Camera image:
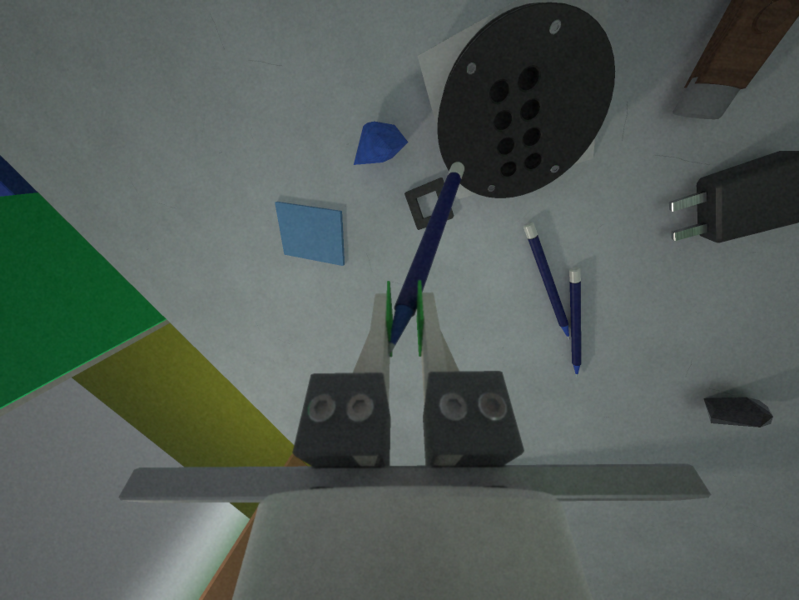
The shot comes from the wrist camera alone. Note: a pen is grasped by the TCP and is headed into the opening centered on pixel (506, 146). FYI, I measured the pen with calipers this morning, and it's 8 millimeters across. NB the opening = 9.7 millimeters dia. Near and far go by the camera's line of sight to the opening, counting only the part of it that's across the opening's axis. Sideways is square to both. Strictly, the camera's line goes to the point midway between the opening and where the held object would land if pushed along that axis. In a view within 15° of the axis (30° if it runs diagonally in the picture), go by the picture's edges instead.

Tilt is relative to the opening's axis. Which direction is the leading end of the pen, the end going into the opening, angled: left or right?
right
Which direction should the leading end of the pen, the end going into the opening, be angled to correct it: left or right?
left
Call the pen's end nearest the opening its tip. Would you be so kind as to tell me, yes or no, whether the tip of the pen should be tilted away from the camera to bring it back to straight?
Yes
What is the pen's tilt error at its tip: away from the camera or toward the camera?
The tip is off by 2° toward the camera.
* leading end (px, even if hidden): [457, 168]
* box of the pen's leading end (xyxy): [452, 162, 462, 173]
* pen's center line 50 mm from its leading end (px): [438, 218]
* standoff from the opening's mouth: 28.4 mm
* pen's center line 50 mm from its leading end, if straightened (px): [455, 212]
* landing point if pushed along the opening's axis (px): [458, 150]
